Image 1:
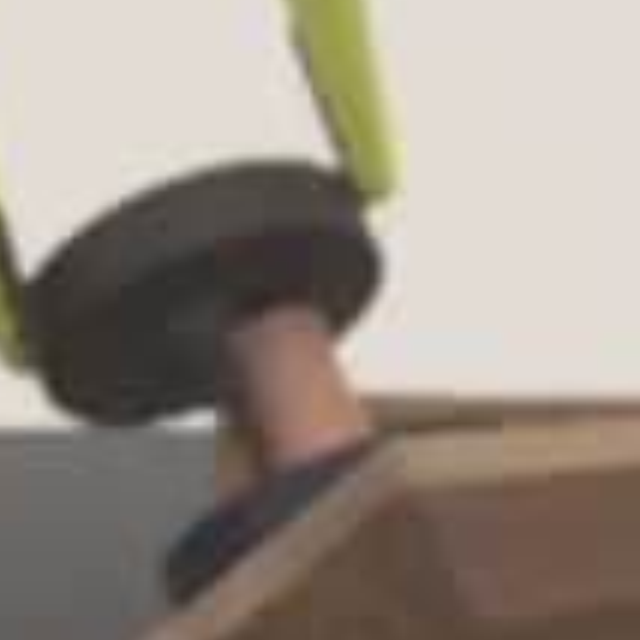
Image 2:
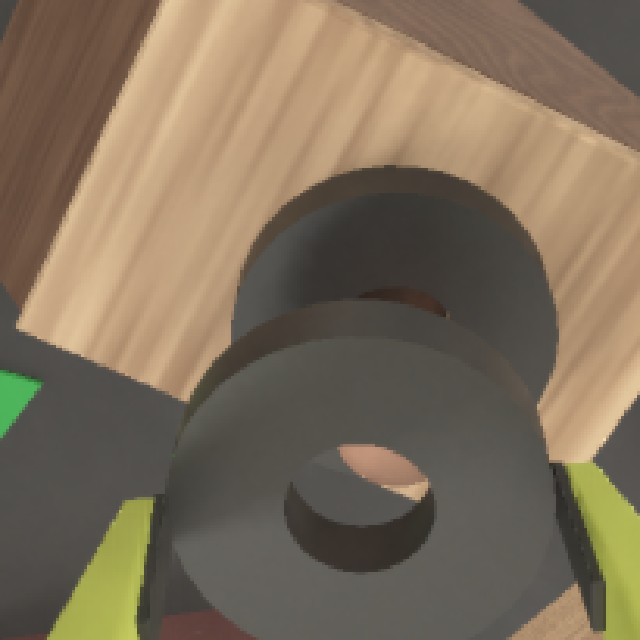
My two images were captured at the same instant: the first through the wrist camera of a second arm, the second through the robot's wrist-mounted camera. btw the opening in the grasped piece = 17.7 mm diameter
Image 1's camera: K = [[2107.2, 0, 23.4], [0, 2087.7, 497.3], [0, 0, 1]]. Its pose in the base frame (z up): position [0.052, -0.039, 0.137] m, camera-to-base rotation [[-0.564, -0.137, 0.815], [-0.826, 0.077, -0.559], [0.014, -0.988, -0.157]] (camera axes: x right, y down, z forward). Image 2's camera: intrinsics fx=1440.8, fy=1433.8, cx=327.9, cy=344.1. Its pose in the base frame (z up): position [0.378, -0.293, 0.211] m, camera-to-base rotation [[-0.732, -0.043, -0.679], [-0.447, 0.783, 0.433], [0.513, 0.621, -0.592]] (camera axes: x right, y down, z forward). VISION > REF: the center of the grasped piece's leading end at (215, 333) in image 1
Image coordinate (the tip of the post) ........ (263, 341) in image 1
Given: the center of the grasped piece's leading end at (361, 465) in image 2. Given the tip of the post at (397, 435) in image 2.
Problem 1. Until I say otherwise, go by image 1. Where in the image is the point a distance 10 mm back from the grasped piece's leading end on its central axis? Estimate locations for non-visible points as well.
(187, 268)
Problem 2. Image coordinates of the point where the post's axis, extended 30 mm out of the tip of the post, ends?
(178, 144)
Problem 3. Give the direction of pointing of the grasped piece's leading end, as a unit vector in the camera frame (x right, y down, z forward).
[0.31, 0.86, -0.39]
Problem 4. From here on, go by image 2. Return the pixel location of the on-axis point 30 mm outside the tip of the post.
(403, 585)
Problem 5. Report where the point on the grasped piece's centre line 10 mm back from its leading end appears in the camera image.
(359, 509)
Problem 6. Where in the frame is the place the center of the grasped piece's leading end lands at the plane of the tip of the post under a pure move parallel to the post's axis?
(361, 452)
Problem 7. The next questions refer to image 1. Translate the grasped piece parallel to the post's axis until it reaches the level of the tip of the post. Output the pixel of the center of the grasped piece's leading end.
(224, 354)
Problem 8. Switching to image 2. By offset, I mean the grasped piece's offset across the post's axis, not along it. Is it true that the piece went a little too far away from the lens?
Yes
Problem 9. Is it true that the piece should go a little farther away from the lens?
No
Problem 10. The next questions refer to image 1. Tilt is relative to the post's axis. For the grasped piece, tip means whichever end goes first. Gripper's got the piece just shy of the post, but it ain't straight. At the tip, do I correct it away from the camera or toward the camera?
Away
